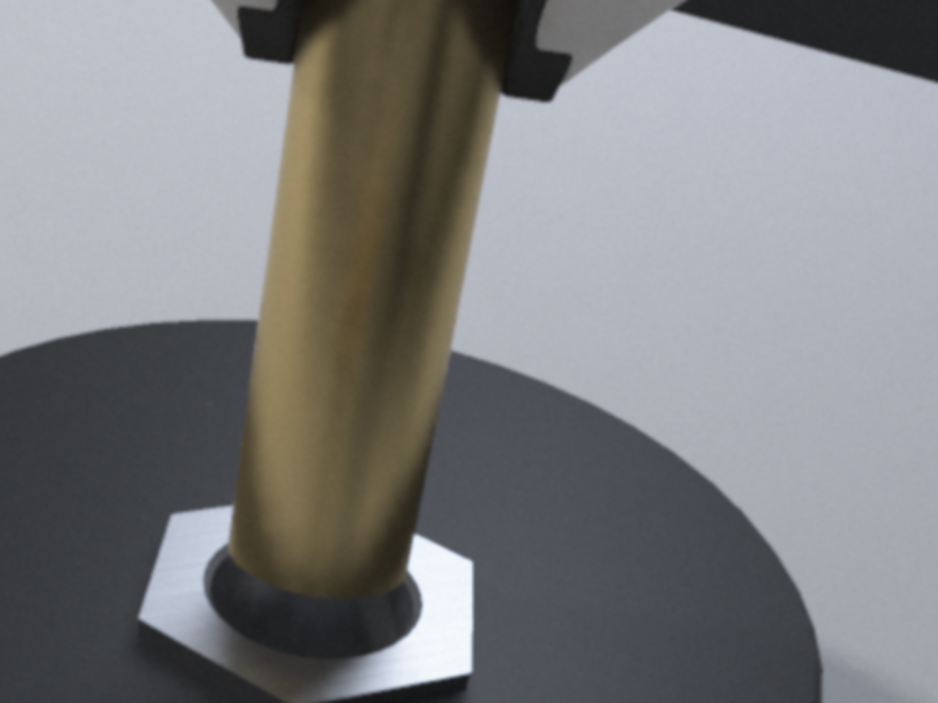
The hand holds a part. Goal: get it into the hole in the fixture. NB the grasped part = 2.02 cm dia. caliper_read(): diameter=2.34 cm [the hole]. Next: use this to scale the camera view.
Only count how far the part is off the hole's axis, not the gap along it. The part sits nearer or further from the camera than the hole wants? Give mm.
Nearer, 1.0 mm.

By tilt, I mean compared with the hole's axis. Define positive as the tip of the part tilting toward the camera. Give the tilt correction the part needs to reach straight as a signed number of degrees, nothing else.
-8
